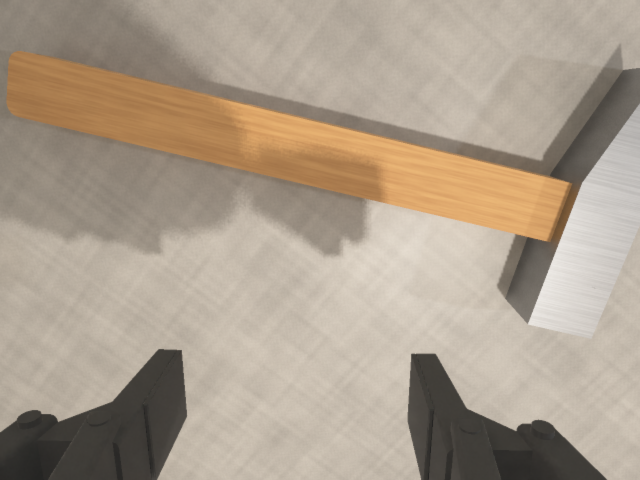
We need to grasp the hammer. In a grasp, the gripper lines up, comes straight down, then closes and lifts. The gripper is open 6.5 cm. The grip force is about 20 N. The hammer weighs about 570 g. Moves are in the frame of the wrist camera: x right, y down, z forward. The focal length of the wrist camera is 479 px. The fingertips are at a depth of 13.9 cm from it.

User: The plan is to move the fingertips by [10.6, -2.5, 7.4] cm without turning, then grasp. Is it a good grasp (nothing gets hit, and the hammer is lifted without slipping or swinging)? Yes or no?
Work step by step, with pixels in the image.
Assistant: Open fingertips: [468, 277] and [616, 278]
Their height above the table: 0.9 cm
Way in: clear.
The fingers overlap it by 1.8 cm from their tips.
Width at the pads: 3.3 cm
Once gripped, the pads press on it head-on.
Weight: about 570 g
Center of mass: [547, 216], 3.0 cm horizontally from the middle of where it's gripped
The pads can hold that.
Answer: Yes

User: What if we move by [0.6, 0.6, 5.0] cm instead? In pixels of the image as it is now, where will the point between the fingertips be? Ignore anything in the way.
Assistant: [318, 361]

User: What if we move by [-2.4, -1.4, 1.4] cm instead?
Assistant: [222, 327]

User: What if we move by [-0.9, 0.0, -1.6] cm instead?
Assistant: [258, 406]

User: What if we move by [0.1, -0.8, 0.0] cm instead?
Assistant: [298, 357]

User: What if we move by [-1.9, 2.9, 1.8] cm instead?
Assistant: [240, 457]

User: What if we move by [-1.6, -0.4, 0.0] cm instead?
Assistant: [242, 371]
